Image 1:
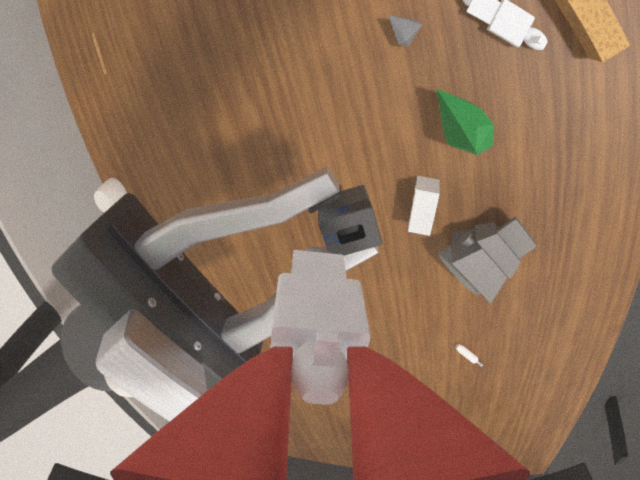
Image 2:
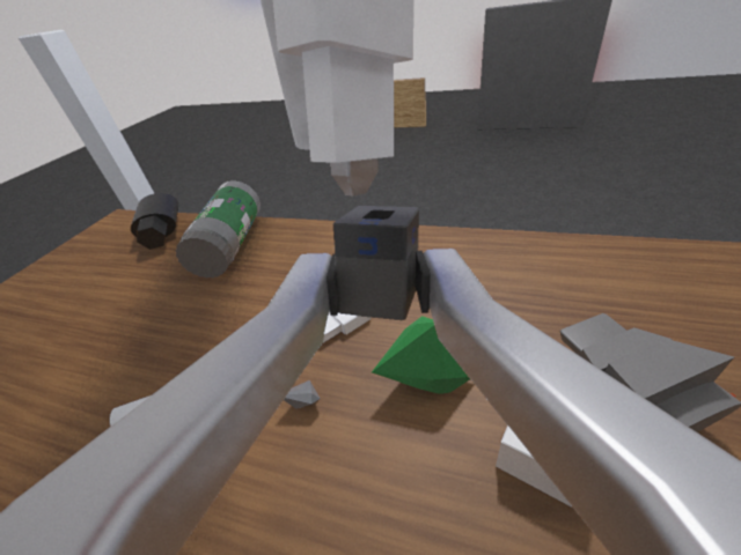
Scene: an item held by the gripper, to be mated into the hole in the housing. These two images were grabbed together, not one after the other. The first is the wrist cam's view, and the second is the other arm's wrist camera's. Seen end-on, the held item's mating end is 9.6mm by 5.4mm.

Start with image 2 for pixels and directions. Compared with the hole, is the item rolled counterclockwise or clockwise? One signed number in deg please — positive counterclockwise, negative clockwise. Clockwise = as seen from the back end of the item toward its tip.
-25

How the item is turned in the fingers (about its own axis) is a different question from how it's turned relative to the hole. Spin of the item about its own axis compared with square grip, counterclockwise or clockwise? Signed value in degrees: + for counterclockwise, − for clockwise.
-8

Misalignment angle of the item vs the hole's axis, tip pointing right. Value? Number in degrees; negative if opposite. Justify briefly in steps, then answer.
Tip at (355, 194)
30 mm back along its center line: (349, 29)
If it were straight, that would be at (349, 29)
The difference has a component of 0.0 px left
At about 5.42 px/mm, that's 0.0 / 5.42 = 0.0 mm
Its back end leans asin(0.0 / 30) = 0° that way
Final answer: 0

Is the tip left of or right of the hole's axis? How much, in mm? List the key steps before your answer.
Tip at (355, 194), hole at (379, 214)
Gap along the axis ≈ 7.3 mm
Pushed straight in, it lands at (357, 227)
Its miss has a component of 22.1 px left
Scale that way ≈ 4.17 px/mm
Offset = 22.1 / 4.17 = 5.3 mm
Final answer: 5.3 mm left

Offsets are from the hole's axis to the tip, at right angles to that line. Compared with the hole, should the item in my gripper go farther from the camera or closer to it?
It should go farther from the camera.
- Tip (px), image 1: (317, 249)
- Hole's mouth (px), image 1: (351, 234)
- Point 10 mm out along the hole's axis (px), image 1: (353, 247)
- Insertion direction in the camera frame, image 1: [-0.02, -0.50, 0.86]
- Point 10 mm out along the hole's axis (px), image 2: (378, 174)
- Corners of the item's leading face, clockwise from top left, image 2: (344, 195), (358, 192), (366, 193), (353, 196)
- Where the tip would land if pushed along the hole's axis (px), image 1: (317, 240)
